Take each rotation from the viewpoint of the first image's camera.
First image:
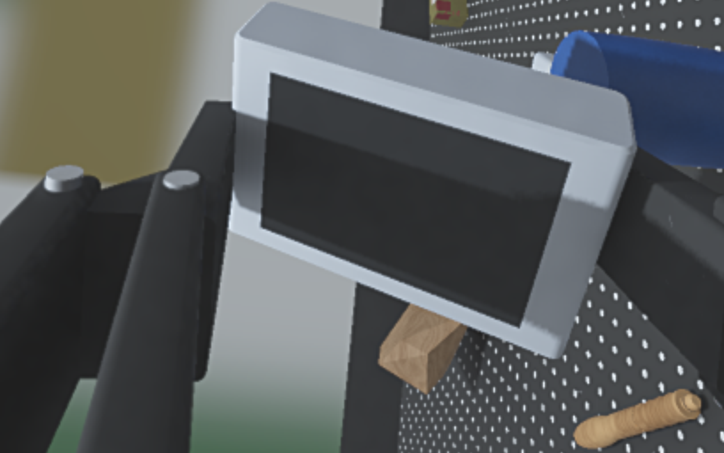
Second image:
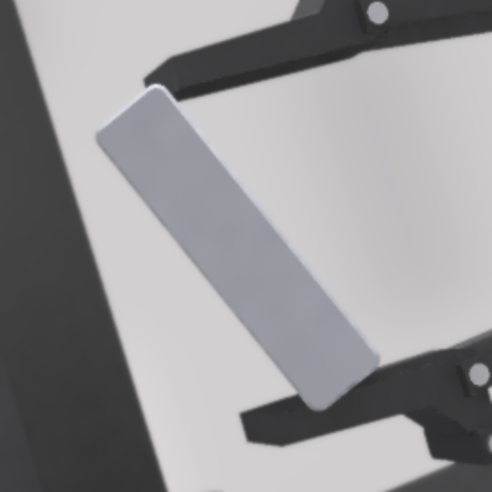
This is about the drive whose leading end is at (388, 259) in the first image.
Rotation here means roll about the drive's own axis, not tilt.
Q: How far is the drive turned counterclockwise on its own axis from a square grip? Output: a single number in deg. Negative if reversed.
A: -23
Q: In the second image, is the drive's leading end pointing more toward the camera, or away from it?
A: toward
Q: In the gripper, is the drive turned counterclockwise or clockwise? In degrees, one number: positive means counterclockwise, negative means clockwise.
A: -23
